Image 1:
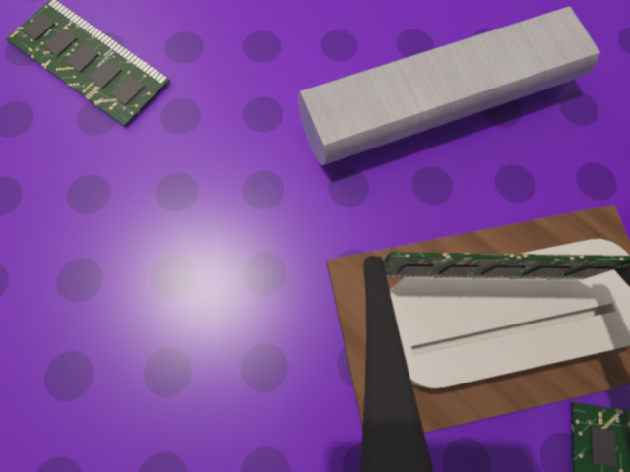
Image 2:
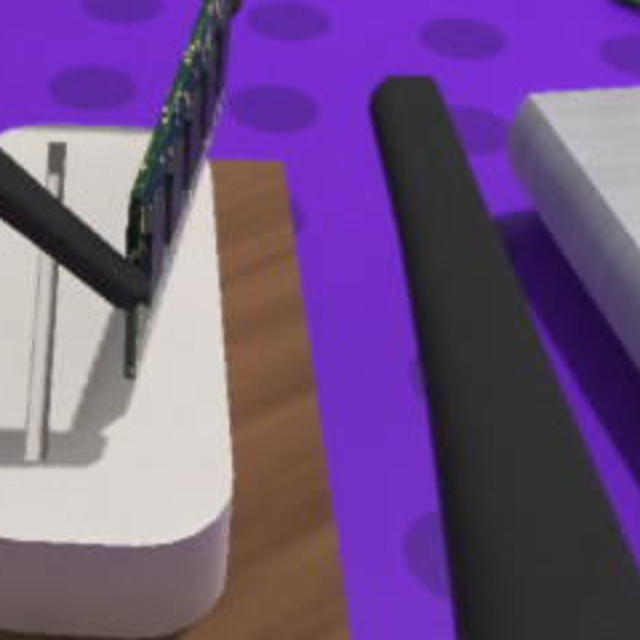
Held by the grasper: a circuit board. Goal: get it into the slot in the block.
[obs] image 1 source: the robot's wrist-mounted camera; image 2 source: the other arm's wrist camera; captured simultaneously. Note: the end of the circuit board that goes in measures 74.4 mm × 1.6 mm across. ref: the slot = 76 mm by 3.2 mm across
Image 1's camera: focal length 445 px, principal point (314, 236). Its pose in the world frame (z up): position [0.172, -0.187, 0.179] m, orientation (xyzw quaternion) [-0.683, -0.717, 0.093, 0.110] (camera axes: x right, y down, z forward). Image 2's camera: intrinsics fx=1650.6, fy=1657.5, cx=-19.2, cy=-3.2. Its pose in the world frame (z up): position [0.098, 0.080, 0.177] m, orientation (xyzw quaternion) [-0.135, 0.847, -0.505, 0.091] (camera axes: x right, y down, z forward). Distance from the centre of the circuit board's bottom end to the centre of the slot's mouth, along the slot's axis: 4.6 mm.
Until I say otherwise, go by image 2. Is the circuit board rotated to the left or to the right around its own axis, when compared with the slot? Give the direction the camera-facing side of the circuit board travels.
Left

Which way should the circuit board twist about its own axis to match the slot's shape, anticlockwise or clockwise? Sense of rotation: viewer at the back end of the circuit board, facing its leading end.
Anticlockwise

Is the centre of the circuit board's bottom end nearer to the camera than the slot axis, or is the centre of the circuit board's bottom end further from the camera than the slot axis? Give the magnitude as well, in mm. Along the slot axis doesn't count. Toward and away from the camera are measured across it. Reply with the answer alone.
9.4 mm further

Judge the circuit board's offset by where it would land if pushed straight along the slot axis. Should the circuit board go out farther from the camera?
No
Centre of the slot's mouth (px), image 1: (515, 328)
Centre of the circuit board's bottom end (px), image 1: (478, 276)
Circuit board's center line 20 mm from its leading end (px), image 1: (502, 263)
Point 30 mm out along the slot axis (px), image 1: (563, 319)
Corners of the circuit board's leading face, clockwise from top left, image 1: (378, 272), (576, 275), (577, 280), (378, 277)
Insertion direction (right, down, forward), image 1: [-0.03, 0.28, 0.96]
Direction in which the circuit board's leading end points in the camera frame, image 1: [-0.03, 0.28, 0.96]
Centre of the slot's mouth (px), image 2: (47, 279)
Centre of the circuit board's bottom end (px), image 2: (180, 222)
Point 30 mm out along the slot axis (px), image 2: (47, 111)
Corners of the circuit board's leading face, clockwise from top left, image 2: (213, 103), (223, 104), (137, 374), (126, 372)
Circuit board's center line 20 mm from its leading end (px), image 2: (185, 112)
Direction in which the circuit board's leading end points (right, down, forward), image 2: [0.02, 0.88, 0.47]
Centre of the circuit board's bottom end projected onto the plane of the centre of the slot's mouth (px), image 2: (179, 247)
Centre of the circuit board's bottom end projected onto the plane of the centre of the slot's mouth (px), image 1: (473, 278)

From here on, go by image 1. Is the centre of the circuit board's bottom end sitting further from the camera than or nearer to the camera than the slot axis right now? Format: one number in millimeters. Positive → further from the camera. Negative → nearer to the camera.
-7.2
